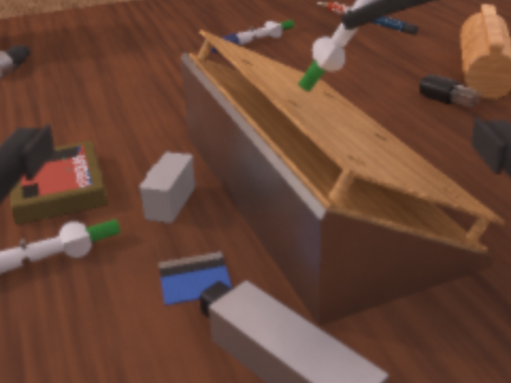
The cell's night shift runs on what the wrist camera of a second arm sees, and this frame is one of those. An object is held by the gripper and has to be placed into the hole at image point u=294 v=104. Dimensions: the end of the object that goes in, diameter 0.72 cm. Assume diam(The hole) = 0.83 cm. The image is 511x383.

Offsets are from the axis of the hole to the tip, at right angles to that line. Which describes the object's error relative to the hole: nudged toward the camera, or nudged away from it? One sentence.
It's nudged away from the camera.
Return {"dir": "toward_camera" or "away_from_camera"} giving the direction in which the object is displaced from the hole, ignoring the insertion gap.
{"dir": "away_from_camera"}
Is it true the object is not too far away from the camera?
No
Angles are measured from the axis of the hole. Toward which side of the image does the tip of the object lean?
Left
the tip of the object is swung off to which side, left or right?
left
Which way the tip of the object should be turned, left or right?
It should be turned to the right.
